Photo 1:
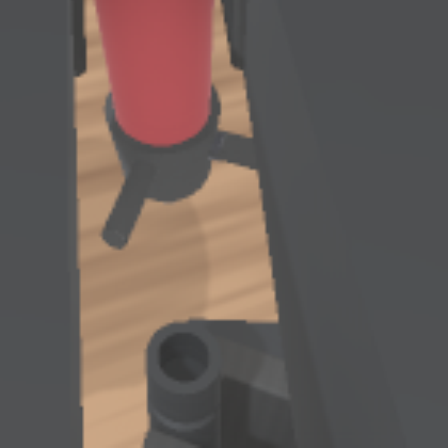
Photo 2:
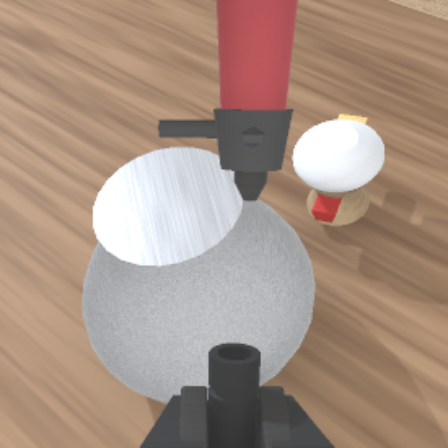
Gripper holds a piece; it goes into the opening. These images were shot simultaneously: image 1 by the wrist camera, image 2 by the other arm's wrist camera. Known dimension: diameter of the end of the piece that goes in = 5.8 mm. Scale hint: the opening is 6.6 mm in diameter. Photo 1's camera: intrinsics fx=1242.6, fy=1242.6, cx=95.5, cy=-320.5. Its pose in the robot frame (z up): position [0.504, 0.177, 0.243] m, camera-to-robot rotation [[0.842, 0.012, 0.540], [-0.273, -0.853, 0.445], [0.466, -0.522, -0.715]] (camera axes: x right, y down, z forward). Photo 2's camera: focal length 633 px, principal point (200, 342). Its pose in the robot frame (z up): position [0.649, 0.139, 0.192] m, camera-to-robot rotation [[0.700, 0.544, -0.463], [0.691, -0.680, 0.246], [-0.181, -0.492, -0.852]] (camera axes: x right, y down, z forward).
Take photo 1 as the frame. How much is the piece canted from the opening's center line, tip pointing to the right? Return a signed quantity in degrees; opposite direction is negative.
2
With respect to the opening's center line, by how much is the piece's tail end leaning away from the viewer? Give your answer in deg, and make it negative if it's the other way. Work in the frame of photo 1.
0
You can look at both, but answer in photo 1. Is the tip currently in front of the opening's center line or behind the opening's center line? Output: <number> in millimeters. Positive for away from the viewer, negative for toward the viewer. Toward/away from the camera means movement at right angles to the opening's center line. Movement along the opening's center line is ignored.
2.3
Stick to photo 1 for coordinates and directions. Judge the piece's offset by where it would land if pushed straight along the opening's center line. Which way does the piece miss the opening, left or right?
left
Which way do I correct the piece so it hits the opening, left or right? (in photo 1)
right
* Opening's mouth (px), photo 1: (183, 356)
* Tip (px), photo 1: (168, 194)
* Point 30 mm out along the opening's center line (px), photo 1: (180, 200)
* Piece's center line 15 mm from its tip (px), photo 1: (162, 105)
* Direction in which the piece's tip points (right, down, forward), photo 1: [0.08, 0.87, 0.48]
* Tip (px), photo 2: (249, 200)
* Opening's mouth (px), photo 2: (234, 353)
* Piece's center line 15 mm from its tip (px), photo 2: (253, 107)
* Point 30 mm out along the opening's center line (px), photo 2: (240, 190)
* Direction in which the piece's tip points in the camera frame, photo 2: [-0.01, 0.93, 0.36]
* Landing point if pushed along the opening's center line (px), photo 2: (244, 348)
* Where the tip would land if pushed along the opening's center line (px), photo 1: (172, 339)
